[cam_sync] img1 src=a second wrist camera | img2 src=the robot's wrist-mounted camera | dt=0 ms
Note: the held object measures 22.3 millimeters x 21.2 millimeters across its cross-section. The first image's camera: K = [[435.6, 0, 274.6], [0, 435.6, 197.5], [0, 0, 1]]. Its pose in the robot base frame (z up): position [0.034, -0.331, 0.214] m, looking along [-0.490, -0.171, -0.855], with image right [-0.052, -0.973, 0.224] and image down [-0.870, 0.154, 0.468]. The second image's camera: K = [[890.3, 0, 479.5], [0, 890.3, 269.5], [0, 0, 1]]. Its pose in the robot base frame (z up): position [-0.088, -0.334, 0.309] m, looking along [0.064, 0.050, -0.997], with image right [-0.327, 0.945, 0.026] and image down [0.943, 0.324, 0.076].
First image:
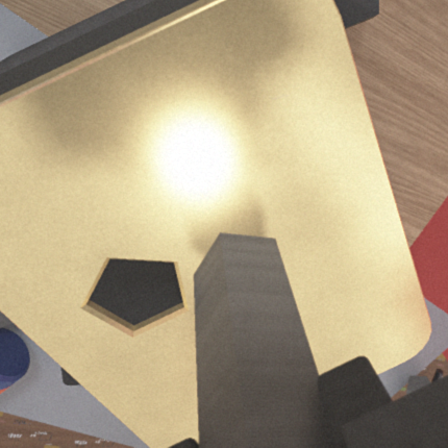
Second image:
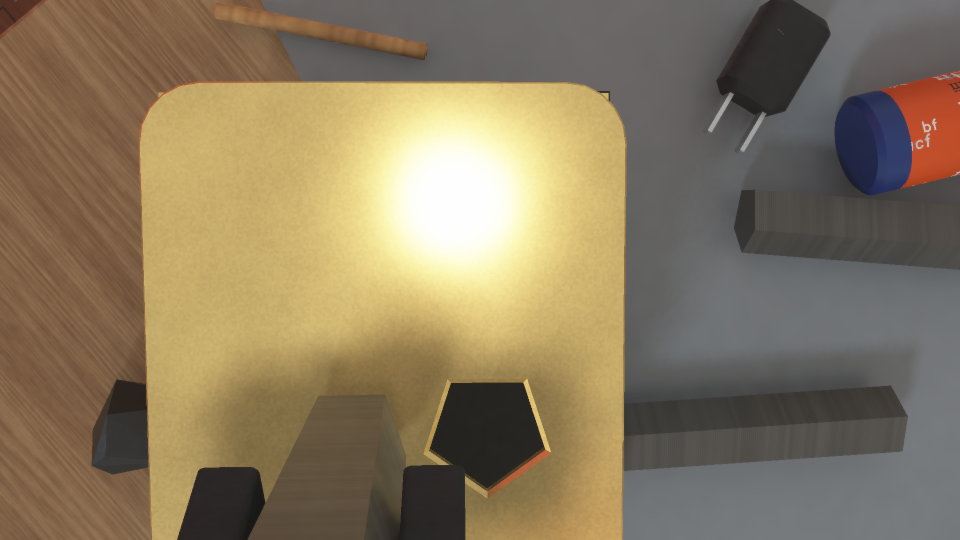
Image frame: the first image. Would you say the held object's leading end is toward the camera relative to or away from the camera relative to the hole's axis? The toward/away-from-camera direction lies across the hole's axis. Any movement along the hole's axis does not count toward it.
toward

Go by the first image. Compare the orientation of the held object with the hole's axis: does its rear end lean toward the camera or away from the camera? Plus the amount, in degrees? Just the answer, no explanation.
away, 1°
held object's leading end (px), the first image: (240,266)
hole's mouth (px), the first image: (138,296)
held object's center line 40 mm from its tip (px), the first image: (266,411)
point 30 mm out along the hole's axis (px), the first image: (131,393)
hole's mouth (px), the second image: (487,432)
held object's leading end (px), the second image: (352,439)
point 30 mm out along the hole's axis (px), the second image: (493,475)
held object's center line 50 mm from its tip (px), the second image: (330,527)
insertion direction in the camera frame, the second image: [-0.03, -0.08, 1.00]
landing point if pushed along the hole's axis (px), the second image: (356,431)
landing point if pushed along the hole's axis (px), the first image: (236,251)

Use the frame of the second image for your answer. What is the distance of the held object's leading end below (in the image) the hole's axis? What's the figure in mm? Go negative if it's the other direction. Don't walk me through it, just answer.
-0.5
